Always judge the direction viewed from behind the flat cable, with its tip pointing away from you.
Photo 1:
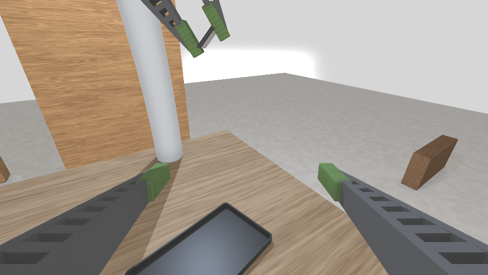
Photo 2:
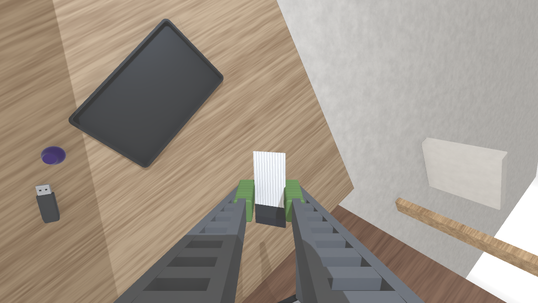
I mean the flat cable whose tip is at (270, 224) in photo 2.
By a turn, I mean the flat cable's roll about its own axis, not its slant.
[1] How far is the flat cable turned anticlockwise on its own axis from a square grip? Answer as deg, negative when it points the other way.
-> -21
